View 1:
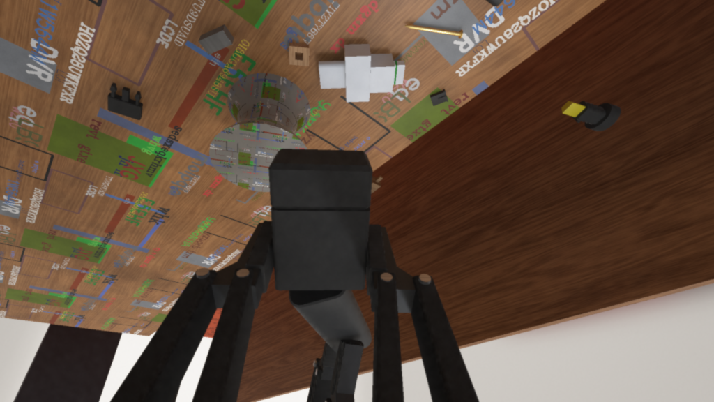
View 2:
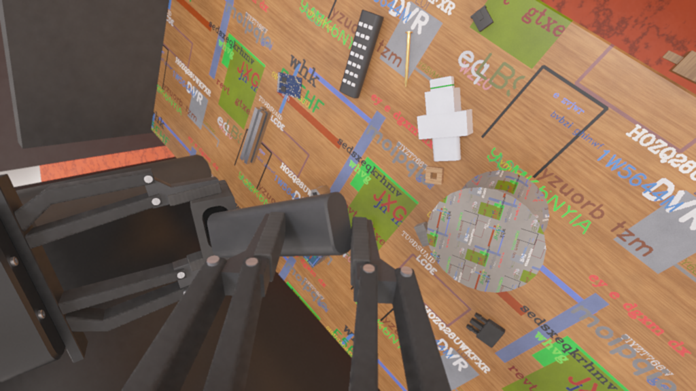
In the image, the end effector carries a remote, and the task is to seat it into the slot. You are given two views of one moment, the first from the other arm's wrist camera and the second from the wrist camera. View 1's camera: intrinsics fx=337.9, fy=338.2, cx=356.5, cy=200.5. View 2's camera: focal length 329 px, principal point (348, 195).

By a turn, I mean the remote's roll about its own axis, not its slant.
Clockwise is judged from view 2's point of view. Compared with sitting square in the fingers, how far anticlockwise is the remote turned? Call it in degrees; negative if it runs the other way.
21
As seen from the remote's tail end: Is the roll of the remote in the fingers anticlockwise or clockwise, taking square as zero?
anticlockwise
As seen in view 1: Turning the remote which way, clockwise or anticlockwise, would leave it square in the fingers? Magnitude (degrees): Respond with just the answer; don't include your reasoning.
anticlockwise, 21°
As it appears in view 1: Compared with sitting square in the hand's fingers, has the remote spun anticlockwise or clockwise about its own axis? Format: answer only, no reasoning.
clockwise
